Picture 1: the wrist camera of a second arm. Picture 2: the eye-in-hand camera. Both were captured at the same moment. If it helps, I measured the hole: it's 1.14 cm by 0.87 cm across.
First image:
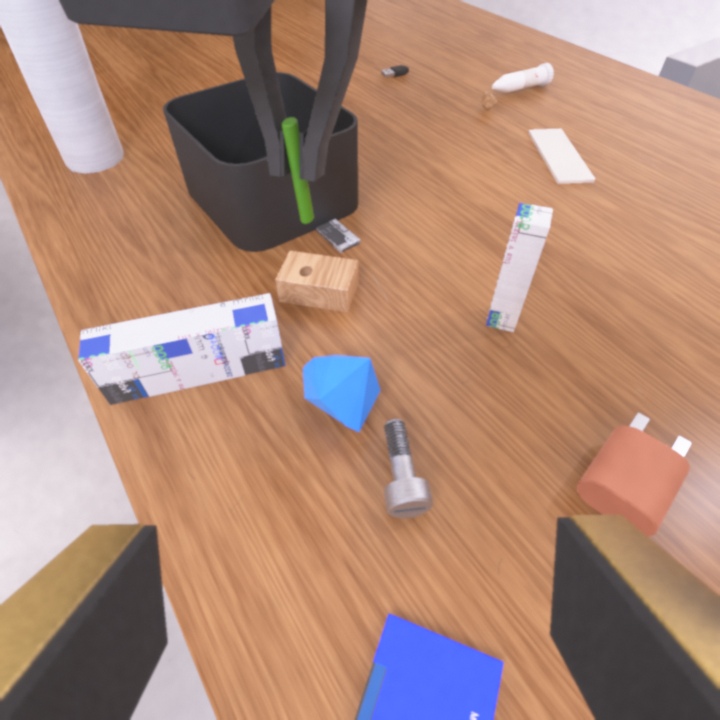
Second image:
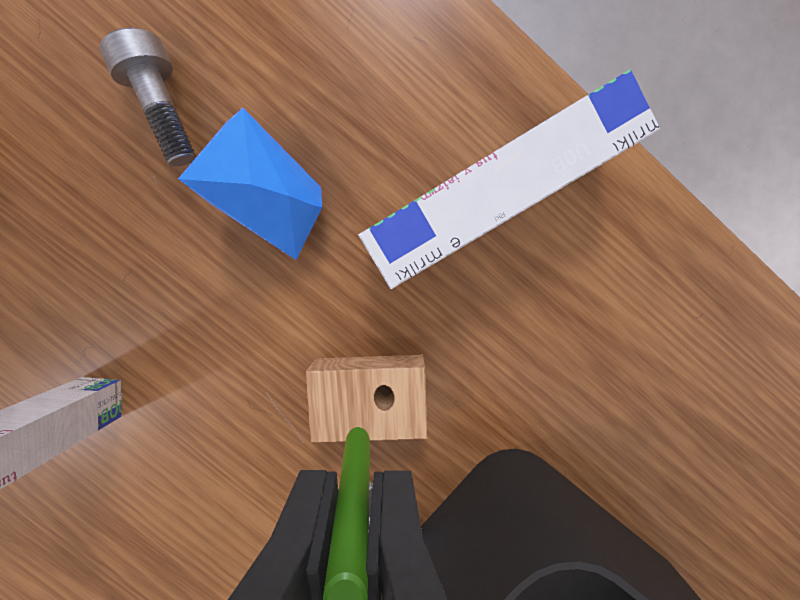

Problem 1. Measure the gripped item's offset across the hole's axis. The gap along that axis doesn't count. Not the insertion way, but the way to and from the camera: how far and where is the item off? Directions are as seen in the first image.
4.7 mm too close to the camera

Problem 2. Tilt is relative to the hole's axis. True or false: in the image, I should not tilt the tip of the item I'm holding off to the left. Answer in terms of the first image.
False

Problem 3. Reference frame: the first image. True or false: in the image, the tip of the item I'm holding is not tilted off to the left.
True

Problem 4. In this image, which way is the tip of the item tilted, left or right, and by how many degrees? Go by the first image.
Right, 4 degrees

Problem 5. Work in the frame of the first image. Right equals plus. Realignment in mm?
-4.7 mm

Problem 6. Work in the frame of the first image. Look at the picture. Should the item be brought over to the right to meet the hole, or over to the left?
left
